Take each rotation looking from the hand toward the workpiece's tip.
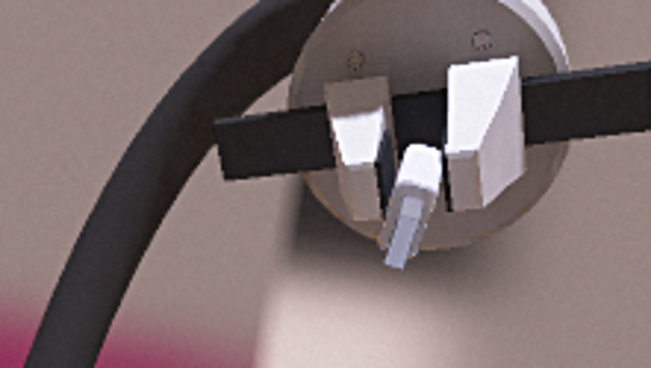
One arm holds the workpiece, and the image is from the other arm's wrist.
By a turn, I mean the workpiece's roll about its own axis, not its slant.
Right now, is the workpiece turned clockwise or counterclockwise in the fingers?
Counterclockwise

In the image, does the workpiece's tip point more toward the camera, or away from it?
Toward
